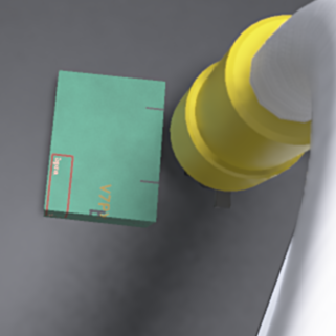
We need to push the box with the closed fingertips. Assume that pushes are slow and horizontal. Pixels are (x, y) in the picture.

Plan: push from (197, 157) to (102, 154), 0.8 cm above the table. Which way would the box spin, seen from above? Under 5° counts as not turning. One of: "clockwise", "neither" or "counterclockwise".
neither
